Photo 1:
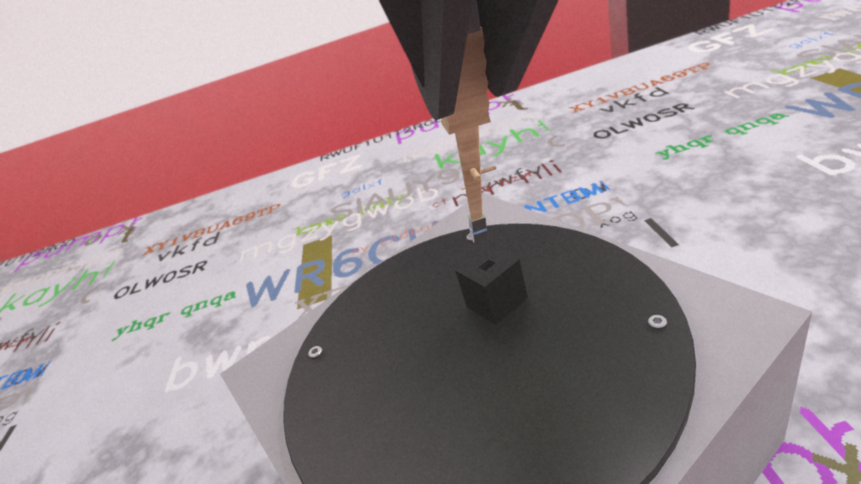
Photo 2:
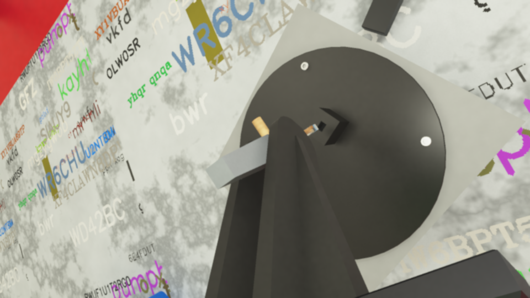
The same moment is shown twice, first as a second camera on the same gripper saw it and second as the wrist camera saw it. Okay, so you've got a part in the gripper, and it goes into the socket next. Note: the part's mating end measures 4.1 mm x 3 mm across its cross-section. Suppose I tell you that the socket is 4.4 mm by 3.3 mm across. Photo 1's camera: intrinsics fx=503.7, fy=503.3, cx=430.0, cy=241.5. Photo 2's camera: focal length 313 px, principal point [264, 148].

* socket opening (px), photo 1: [486, 264]
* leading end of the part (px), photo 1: [479, 238]
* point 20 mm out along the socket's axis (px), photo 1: [472, 210]
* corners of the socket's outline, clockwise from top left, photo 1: [477, 266], [488, 258], [495, 262], [485, 270]
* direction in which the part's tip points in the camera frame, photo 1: [0.15, 0.71, 0.69]
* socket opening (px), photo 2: [321, 126]
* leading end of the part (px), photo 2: [313, 128]
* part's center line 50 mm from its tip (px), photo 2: [277, 146]
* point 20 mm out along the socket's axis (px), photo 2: [304, 126]
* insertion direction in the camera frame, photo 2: [0.53, -0.06, 0.84]
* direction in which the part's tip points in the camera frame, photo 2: [0.39, -0.18, 0.91]
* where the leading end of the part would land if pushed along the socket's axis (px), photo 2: [322, 128]
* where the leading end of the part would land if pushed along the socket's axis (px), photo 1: [487, 267]

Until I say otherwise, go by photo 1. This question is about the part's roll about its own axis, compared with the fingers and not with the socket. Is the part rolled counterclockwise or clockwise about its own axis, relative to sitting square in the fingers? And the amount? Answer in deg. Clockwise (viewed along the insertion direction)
Hard to tell from this view: probably between 22° clockwise and 7° counterclockwise. I'd look again from closer, or from another side.

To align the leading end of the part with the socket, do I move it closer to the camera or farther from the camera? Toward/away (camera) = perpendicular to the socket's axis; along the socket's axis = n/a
farther

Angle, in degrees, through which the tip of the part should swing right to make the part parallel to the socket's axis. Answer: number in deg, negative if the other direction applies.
6

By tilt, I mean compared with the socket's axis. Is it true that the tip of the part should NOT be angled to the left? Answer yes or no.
yes

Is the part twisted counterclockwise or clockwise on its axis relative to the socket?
clockwise

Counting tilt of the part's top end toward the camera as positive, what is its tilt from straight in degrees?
9°

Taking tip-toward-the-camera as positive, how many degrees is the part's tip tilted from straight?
-9 degrees

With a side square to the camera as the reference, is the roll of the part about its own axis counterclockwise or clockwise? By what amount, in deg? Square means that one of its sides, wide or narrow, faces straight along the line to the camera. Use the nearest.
Can't tell exactly from this view: probably between 6° counterclockwise and 34° counterclockwise. I'd look again from closer, or from another side.

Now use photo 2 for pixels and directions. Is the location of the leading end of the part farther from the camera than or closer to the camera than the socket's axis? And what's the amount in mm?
0 mm
